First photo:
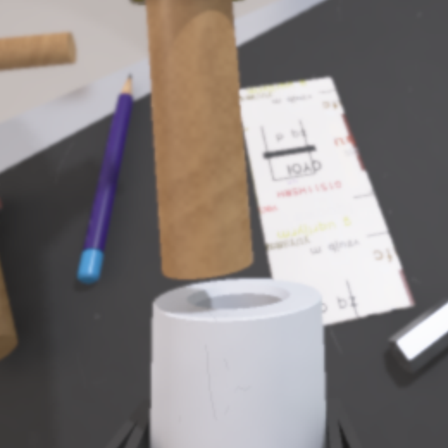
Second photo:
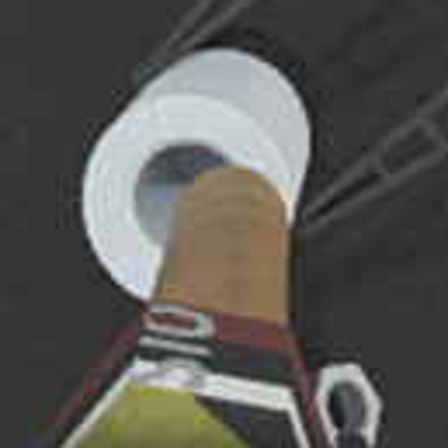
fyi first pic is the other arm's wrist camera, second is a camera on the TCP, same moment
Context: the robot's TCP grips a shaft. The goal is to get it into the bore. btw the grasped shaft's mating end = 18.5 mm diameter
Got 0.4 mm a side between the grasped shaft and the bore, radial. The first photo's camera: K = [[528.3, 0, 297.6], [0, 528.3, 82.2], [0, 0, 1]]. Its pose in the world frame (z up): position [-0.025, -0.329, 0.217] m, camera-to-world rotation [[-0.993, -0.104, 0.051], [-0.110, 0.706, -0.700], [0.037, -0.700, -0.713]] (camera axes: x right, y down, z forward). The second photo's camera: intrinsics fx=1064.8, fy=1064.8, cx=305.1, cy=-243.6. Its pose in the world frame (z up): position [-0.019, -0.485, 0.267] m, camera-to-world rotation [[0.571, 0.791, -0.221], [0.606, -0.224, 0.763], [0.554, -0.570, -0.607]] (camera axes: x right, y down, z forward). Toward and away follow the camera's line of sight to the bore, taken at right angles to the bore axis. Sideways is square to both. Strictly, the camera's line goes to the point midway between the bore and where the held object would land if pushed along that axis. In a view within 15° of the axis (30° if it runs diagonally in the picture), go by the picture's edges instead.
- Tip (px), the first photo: [208, 265]
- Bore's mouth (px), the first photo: [239, 295]
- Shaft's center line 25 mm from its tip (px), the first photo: [199, 145]
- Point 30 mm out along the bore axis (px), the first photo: [238, 157]
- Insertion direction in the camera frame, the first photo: [0.02, 0.99, -0.16]
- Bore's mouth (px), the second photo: [185, 203]
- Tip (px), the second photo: [231, 222]
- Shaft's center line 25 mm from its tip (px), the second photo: [220, 292]
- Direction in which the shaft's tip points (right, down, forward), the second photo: [-0.01, 0.04, 1.00]
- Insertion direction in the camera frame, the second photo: [0.09, 0.04, 0.99]
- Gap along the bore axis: 7.7 mm
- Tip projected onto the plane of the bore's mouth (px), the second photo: [238, 204]
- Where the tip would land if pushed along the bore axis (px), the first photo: [208, 304]
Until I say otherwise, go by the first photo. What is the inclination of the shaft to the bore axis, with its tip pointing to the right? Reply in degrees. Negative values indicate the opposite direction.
4
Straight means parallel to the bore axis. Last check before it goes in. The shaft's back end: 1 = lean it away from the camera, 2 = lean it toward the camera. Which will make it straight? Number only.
1
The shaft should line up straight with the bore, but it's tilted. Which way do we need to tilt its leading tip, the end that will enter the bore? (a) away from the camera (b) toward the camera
b
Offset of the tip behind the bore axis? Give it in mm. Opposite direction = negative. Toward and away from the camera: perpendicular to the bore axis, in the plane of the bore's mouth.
-6.5
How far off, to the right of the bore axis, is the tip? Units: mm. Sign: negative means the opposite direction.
-6.5
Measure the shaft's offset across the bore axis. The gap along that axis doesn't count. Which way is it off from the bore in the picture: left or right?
Left
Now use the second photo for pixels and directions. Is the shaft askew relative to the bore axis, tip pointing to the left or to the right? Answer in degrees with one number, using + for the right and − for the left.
-5
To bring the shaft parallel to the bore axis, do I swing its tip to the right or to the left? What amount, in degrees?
Right, 5°
